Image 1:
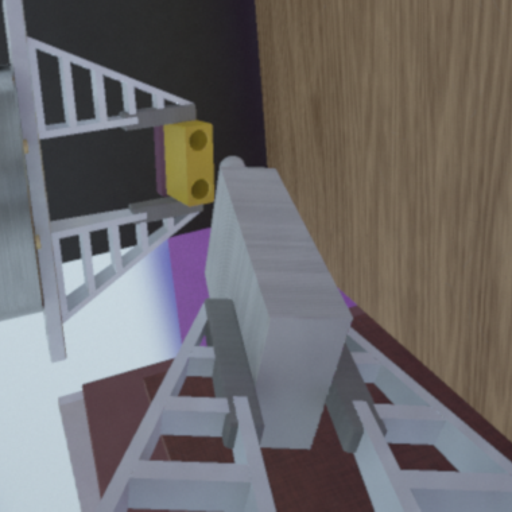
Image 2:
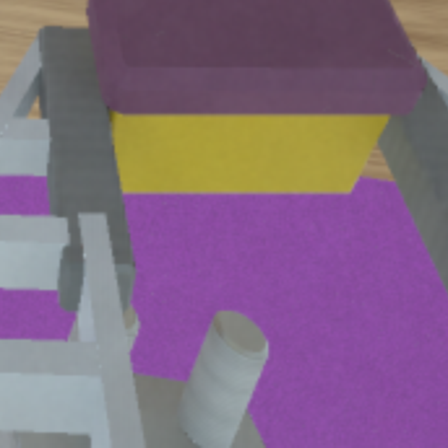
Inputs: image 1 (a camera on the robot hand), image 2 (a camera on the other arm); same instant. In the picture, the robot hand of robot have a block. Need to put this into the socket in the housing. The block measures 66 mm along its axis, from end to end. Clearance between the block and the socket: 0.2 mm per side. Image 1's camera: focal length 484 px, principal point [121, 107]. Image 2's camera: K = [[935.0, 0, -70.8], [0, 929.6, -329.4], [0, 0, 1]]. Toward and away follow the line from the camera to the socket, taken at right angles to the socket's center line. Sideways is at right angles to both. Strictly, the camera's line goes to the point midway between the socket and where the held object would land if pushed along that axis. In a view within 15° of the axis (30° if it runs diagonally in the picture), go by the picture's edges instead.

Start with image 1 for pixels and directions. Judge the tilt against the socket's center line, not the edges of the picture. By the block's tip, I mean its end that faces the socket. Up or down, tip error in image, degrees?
Up 26°
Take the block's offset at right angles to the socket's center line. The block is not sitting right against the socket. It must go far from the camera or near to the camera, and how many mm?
Far from the camera, by 6.1 mm.
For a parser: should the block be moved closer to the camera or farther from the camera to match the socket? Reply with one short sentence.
It should be moved farther from the camera.
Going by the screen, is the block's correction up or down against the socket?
The correction is up on the screen.
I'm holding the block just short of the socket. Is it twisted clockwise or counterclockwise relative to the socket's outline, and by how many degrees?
Clockwise, 2 degrees.
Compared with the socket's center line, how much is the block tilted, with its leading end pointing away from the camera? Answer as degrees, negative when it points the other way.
+14
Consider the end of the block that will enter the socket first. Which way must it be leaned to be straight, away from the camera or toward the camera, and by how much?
Toward the camera, 14°
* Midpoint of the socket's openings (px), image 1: [200, 165]
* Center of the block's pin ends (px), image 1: [227, 191]
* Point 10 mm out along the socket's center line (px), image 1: [215, 171]
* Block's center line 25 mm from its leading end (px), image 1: [245, 245]
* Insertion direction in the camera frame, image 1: [-0.39, -0.11, 0.91]
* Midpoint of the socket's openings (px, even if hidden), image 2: [211, 144]
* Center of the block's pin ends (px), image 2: [178, 319]
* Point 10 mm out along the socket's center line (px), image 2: [196, 188]
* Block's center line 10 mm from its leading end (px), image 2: [153, 383]
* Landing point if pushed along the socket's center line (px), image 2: [220, 208]
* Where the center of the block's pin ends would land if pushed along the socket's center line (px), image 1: [182, 171]
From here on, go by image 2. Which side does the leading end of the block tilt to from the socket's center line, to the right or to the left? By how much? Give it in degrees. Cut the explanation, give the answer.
Right, 1°
